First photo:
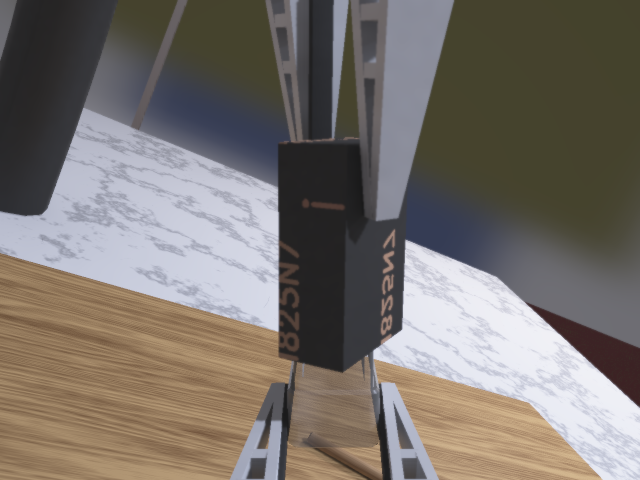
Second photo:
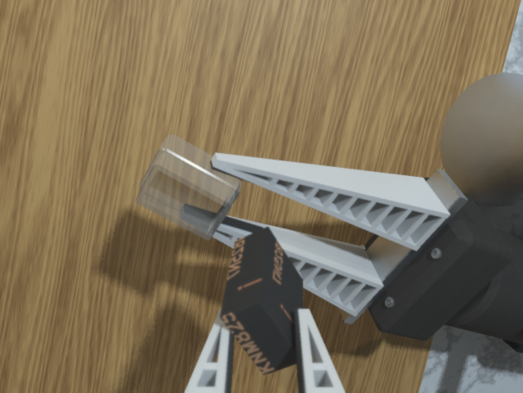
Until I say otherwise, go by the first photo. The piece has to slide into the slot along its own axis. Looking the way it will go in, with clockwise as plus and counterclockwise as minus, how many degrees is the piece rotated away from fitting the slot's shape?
+30°
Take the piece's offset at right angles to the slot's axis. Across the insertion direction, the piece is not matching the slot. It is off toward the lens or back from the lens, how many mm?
Toward the lens, 36.2 mm.
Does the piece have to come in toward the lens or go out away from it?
out
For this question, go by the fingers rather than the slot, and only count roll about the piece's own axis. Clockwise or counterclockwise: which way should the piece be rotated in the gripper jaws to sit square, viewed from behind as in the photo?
Clockwise
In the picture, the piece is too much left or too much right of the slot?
Too much right
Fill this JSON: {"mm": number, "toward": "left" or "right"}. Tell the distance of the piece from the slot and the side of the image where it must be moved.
{"mm": 2.5, "toward": "left"}
